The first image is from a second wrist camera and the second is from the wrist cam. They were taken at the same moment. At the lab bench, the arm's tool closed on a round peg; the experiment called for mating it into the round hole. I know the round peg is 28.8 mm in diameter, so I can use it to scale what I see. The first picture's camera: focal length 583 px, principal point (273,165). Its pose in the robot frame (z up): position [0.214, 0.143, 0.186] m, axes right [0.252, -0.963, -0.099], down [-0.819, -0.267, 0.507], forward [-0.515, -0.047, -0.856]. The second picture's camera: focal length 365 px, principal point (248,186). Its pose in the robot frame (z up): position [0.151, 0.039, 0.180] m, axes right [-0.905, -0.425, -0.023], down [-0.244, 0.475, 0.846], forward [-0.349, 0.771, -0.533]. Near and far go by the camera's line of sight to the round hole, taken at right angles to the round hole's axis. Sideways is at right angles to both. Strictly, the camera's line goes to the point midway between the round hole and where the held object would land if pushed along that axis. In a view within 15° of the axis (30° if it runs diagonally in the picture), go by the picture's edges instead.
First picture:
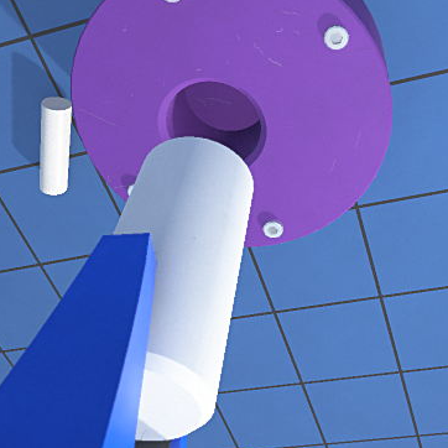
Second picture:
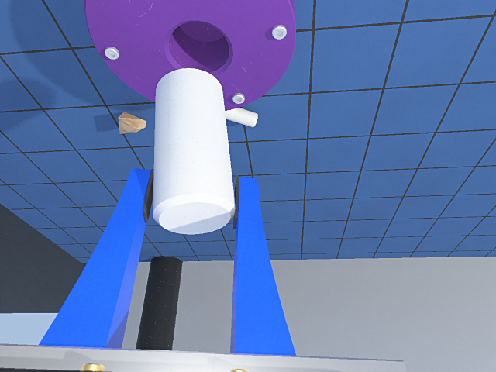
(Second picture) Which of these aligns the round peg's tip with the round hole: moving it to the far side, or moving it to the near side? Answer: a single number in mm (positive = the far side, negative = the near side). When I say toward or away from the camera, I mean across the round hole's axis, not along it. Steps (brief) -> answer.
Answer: The second picture: tip at (189,91), round hole at (198,51)
The first picture: tip at (198,177), round hole at (212,129)
Let g be the gap along the axis, d the offset away from the second picture's camera, and s the offset to the right in the second picture
s ≈ -1.5 mm
In the second picture it looks 16.9 mm out along the axis: 0.62 g + 0.78 d = 16.9
In the first picture it looks 1.7 mm across the axis (right is positive): -0.94 d + 0.34 s = 1.7
Solving: g = 30.2 mm, d = -2.4 mm
=> 2.4
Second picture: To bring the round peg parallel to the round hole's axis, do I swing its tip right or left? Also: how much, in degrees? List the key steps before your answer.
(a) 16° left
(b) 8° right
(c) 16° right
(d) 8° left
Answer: Tip at (189,91)
50 mm back along its center line: (193,188)
If it were straight, that would be at (174,188)
The difference has a component of 18.9 px right
At about 2.77 px/mm, that's 18.9 / 2.77 = 6.8 mm
Its tail end leans asin(6.8 / 50) = 8° that way, so its tip points left
=> b
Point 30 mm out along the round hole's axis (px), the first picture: (190,181)
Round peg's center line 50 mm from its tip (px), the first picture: (149,343)
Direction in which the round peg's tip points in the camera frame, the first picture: [0.09, -0.62, 0.78]
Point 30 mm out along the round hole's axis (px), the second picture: (192,95)
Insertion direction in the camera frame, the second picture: [0.02, -0.85, 0.53]
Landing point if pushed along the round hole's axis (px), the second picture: (196,47)
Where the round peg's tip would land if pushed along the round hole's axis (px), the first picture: (219,125)
